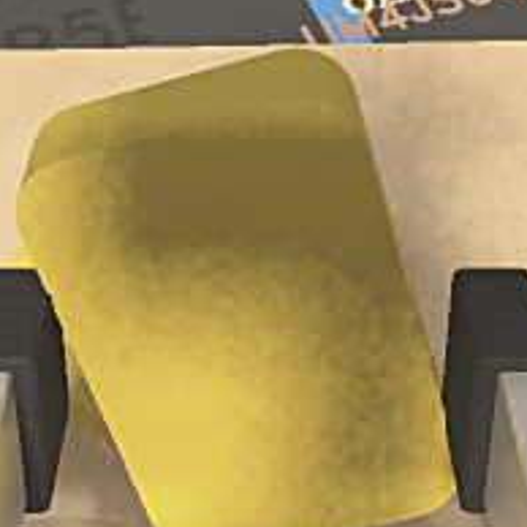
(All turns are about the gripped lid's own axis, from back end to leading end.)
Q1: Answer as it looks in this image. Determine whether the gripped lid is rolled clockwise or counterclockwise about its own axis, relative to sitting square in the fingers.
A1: counterclockwise
